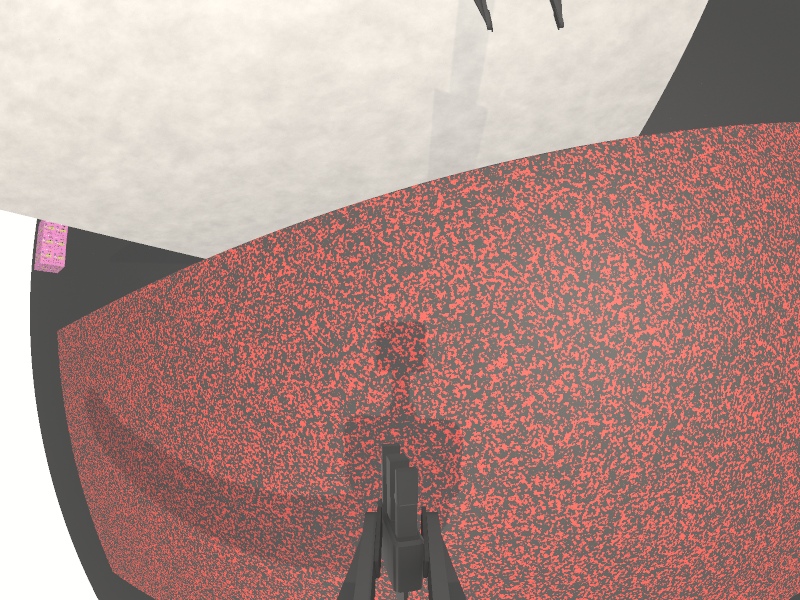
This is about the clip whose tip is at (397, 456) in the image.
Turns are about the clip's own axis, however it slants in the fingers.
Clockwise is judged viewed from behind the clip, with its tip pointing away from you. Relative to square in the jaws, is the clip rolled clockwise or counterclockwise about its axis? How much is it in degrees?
clockwise, 13.3°
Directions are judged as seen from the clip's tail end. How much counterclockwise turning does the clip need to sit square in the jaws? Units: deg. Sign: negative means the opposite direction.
13.3
